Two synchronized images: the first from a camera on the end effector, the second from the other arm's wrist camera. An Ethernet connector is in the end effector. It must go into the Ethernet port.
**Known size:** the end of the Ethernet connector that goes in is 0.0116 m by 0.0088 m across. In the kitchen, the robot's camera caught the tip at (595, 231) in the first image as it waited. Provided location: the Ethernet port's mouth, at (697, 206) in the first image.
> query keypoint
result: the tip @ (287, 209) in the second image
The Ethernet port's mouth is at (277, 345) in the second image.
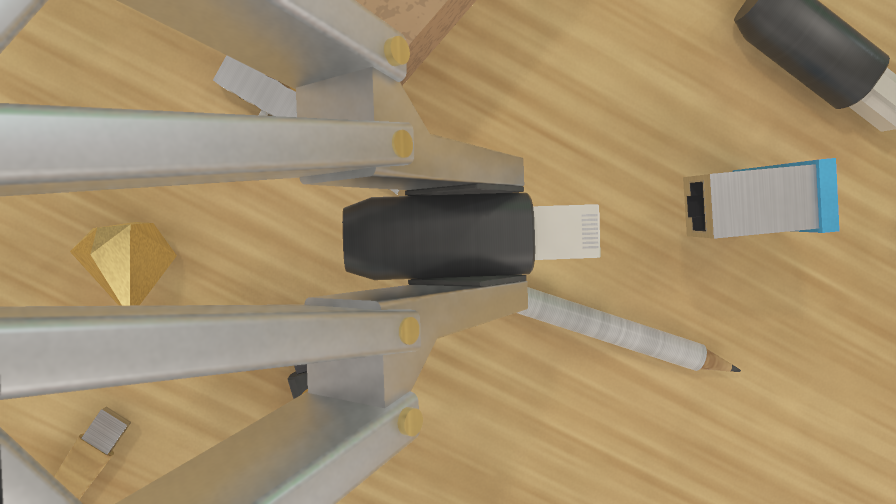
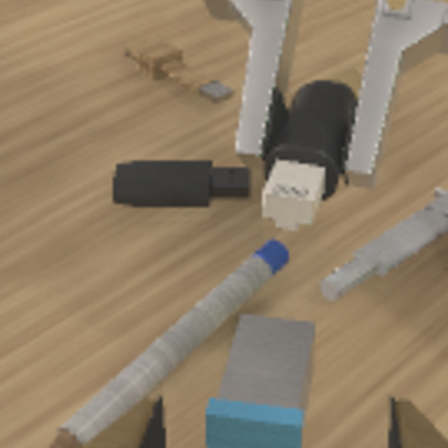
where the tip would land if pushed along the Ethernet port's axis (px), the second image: (264, 291)
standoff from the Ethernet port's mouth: 29.9 mm
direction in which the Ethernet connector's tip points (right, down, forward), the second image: [-0.17, 0.58, -0.79]

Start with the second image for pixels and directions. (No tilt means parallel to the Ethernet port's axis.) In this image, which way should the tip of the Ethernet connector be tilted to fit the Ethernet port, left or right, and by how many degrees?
Right, 3.4 degrees

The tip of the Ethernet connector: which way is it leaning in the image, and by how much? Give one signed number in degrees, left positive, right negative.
3.4°
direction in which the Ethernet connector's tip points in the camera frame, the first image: [1.00, -0.04, 0.06]
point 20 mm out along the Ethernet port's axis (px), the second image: (291, 286)
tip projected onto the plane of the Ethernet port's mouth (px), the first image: (726, 218)
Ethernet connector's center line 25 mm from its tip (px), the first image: (484, 234)

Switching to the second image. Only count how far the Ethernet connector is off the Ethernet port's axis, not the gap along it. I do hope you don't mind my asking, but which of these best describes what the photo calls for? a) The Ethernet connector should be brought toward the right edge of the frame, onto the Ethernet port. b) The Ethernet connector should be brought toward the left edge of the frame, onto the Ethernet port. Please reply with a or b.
a

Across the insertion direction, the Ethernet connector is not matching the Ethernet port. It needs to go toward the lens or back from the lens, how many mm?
Back from the lens, 12.9 mm.

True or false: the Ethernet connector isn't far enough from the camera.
True
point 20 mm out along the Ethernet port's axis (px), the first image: (618, 214)
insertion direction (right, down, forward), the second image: [-0.11, 0.59, -0.80]
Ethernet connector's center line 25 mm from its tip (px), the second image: (308, 154)

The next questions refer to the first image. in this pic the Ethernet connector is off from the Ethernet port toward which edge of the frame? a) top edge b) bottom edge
b

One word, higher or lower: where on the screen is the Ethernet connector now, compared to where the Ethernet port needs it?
lower
